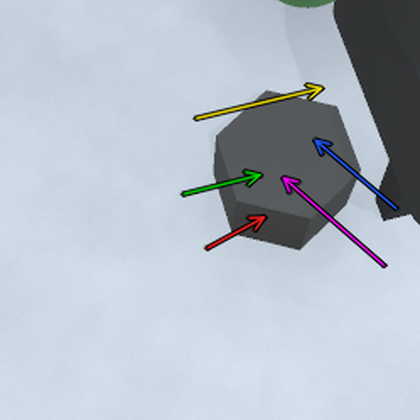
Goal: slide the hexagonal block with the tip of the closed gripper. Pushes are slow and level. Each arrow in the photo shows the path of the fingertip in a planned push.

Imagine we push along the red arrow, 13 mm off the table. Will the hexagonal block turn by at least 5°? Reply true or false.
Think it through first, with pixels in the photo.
The push goes from (207, 248) to (264, 217).
In the photo, it goes mostly right.
The center of mass is at (283, 171). Projected to the push's height, it's at (282, 176).
The push's line passes below the center of mass.
Pushing right, below the center of mass, turns it counterclockwise.
Answer: true
